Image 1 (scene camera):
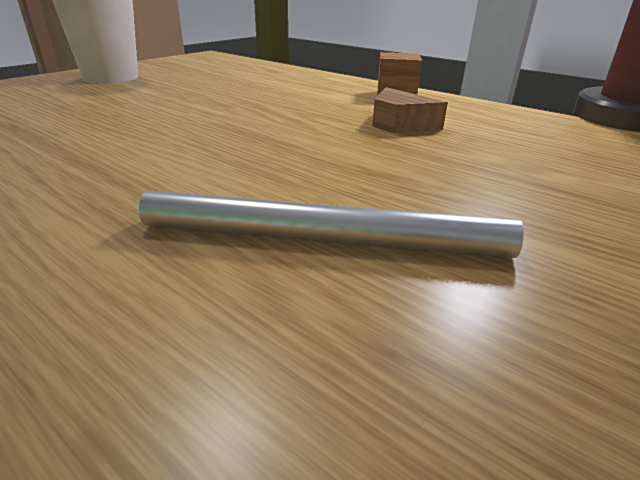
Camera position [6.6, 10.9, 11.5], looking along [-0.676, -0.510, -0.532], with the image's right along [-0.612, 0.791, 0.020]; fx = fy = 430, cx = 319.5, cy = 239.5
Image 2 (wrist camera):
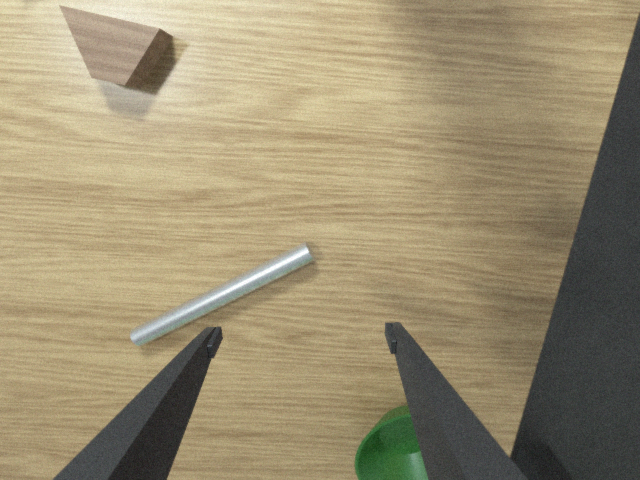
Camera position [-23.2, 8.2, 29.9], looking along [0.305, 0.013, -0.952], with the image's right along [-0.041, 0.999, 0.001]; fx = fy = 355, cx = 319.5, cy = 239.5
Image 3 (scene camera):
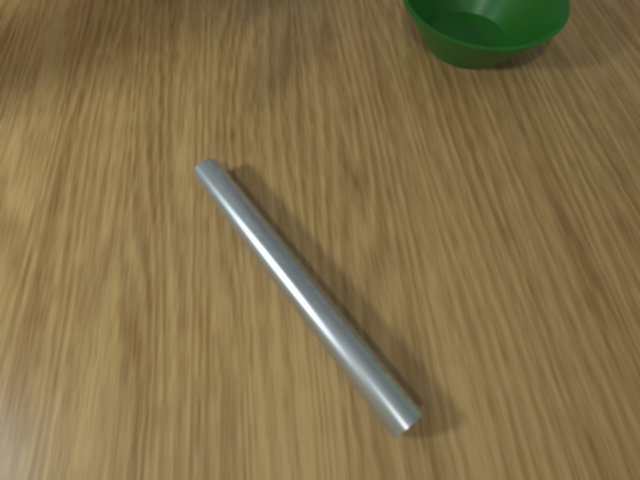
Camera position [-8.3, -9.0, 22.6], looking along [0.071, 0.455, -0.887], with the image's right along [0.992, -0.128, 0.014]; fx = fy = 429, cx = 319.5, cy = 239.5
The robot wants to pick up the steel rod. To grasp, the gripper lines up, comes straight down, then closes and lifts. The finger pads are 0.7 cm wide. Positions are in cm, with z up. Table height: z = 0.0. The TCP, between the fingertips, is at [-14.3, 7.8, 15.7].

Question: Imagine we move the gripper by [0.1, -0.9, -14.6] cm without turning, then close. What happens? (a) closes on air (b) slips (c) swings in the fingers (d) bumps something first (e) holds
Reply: a

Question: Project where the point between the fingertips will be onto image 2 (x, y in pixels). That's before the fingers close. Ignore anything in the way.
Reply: [300, 236]

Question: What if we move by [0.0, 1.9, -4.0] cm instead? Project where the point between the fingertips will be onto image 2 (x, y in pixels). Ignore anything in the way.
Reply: [341, 292]

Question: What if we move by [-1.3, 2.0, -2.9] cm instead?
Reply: [344, 280]

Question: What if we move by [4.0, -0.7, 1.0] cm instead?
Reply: [285, 416]

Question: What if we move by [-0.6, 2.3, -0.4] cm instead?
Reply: [354, 316]
